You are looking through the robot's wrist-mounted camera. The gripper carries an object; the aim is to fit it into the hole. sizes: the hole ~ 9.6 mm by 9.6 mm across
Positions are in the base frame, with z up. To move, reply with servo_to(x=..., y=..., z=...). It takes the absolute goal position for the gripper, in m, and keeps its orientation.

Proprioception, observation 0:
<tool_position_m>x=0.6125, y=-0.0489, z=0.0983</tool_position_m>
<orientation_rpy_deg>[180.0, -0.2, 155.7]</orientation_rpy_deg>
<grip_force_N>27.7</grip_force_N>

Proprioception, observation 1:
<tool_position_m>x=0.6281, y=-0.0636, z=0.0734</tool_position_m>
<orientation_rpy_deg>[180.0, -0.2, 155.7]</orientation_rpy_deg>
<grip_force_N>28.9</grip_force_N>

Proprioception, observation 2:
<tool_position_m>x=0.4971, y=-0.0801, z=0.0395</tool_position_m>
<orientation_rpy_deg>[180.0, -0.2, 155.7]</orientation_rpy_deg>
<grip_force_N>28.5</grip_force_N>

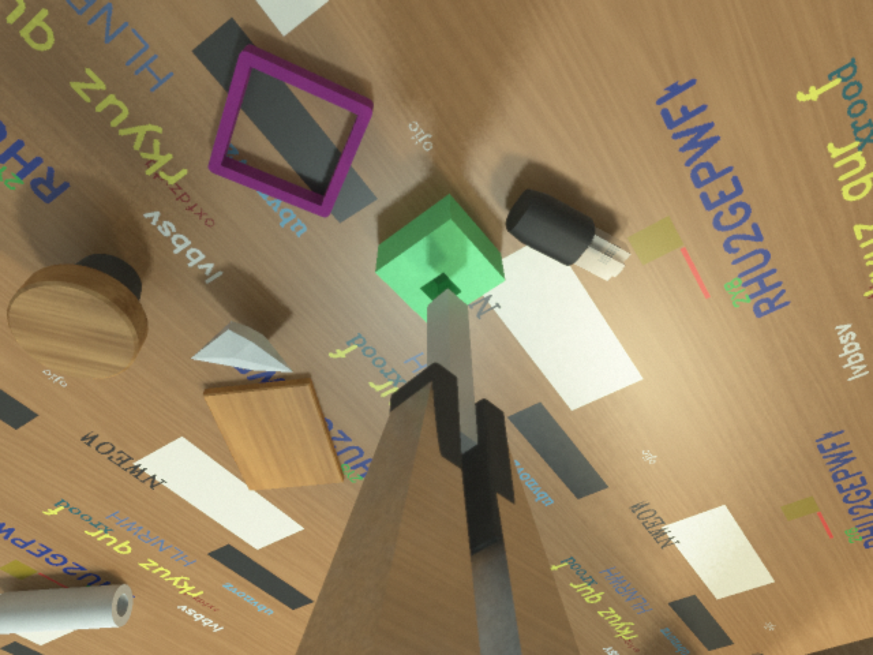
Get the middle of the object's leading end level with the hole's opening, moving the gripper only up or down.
servo_to(x=0.4971, y=-0.0801, z=0.0287)
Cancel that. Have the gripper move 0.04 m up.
servo_to(x=0.4971, y=-0.0801, z=0.0795)
